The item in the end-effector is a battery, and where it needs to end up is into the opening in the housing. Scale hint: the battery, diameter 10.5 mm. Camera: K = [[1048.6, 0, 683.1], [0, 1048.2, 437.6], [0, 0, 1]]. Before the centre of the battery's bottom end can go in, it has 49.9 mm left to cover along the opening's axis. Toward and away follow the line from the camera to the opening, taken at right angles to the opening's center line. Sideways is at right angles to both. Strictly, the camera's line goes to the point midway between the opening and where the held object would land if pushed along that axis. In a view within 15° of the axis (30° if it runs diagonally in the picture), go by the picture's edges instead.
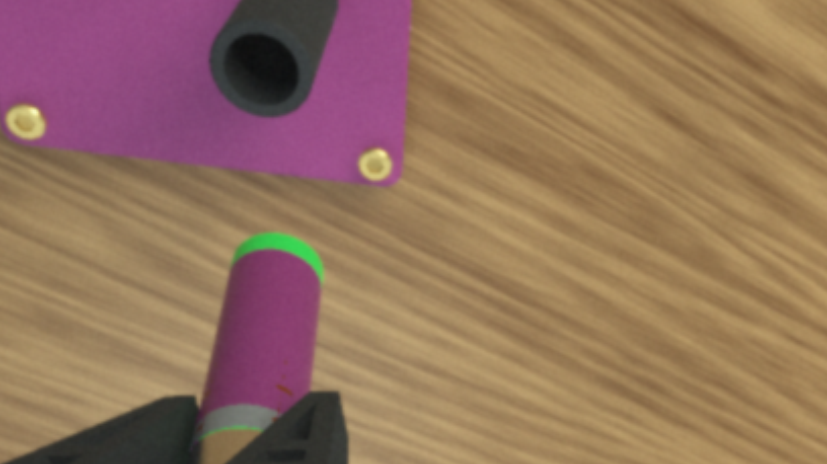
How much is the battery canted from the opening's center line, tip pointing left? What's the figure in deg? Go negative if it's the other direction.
4

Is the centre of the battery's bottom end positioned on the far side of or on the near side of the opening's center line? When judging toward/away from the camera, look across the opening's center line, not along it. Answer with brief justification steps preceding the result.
Tip at [278, 267], opening at [261, 69]
Gap along the axis ≈ 49.9 mm
Pushed straight in, it lands at [317, 131]
Its miss has a component of 33.4 px to the far side
Scale that way ≈ 6.08 px/mm
Offset = 33.4 / 6.08 = 5.5 mm
So: Far side

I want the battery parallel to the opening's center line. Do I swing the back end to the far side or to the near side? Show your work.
If it were straight, the battery would be seen about 27° from end-on
It's seen about 36° from end-on
Its back end leans 36 - 27 = 9° to the far side, so its tip points to the near side
So: Near side
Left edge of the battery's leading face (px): [235, 253]
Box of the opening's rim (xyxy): [223, 33, 299, 105]
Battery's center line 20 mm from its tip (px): [261, 374]
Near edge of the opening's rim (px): [273, 37]
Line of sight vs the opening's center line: 18°
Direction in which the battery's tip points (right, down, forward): [-0.18, -0.69, 0.70]
